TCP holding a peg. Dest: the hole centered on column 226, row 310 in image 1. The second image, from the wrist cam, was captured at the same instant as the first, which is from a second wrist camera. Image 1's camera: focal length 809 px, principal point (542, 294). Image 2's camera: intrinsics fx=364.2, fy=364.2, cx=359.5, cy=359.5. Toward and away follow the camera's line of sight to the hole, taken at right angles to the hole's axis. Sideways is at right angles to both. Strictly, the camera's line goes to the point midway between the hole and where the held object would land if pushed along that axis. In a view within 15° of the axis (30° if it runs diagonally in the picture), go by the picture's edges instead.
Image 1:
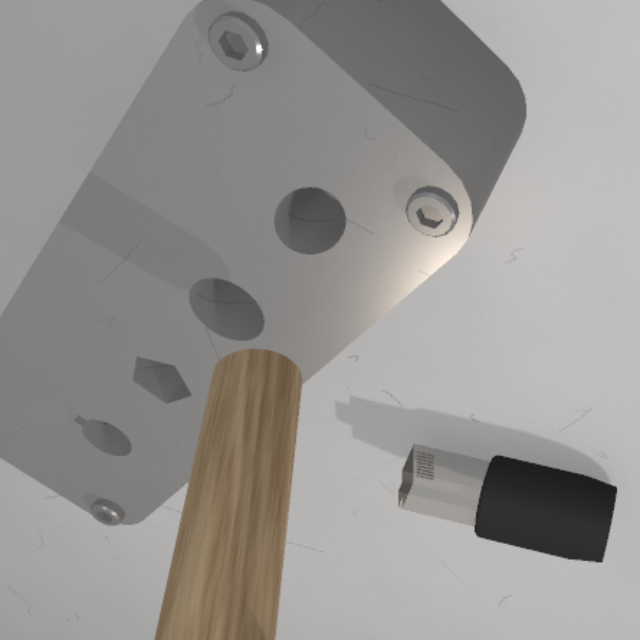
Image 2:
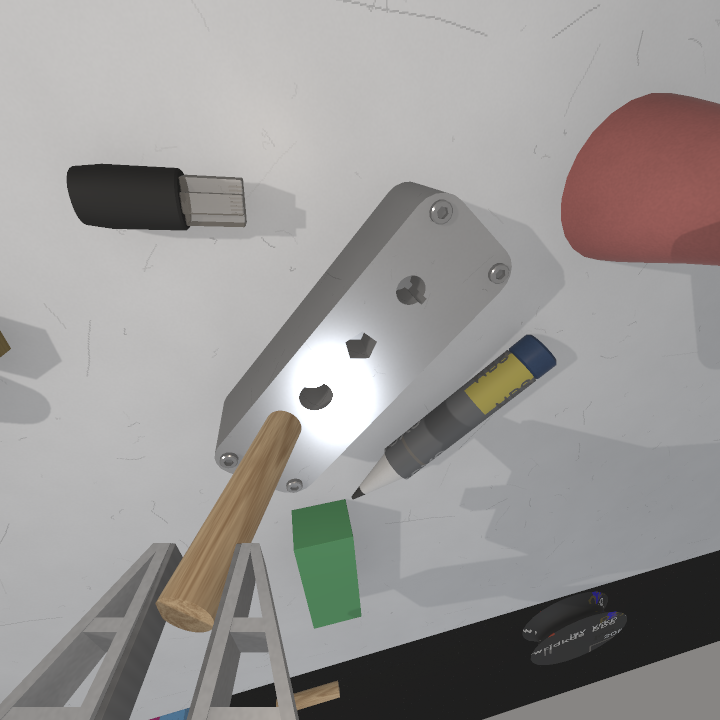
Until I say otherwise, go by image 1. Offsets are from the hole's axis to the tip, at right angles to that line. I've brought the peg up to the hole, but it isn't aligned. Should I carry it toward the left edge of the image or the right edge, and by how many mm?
The left edge, 8.1 mm
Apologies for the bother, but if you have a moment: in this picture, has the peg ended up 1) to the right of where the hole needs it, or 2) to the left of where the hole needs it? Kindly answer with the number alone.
1
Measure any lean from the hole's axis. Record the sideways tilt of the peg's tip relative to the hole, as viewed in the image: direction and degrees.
Left, 18°
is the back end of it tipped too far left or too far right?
right
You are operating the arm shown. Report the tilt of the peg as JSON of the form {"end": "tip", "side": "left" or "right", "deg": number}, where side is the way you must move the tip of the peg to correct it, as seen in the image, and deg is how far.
{"end": "tip", "side": "right", "deg": 18}
